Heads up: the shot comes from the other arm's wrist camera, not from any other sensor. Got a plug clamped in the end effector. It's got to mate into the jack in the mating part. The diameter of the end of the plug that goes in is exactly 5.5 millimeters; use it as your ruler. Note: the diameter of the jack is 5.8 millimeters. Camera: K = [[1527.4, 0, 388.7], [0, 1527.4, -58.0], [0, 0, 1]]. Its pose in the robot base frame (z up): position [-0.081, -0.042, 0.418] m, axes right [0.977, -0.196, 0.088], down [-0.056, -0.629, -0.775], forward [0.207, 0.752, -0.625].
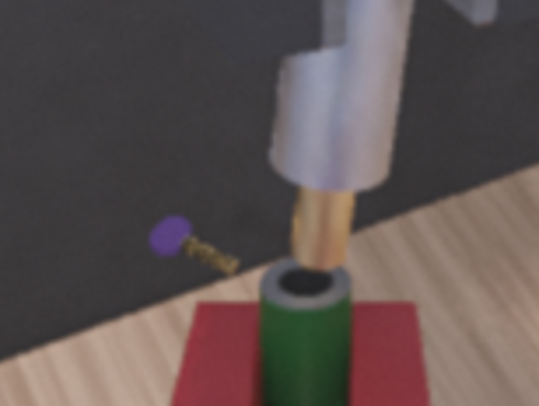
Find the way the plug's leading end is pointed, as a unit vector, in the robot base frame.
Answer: [-0.11, -0.32, -0.94]
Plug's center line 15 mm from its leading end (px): (334, 125)
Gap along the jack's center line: 2.0 mm
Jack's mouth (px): (305, 282)
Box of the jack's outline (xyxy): [277, 266, 334, 298]

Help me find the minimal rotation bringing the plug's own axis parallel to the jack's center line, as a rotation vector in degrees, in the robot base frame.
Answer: [0, -6, 2]
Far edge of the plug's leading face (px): (317, 251)
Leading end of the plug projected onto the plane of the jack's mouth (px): (317, 278)

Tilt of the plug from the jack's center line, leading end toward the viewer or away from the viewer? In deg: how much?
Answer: 1° toward

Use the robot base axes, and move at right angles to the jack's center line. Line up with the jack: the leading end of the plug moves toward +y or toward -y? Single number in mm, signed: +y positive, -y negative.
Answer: -0.4
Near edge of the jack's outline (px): (305, 298)
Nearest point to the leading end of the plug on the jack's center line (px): (305, 264)
